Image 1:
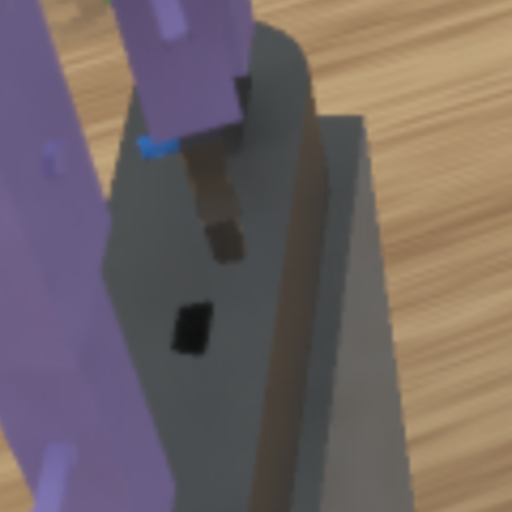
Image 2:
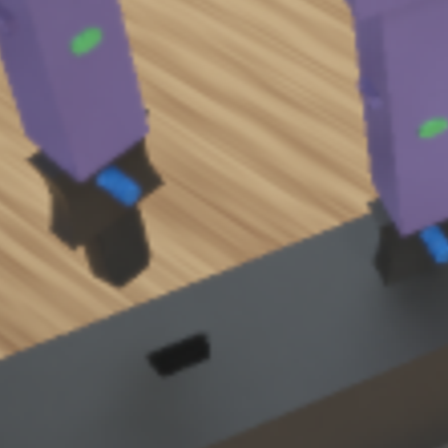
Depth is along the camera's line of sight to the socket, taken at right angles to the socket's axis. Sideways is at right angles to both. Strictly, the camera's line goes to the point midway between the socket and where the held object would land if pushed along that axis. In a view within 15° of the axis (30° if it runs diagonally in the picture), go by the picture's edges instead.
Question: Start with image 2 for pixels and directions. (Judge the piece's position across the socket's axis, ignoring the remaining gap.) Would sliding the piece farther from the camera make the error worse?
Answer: Yes
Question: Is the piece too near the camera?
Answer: No
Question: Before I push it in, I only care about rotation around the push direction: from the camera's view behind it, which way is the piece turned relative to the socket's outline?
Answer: Counterclockwise
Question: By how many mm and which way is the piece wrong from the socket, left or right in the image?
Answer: 3 mm left
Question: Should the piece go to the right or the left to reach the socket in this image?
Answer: The right
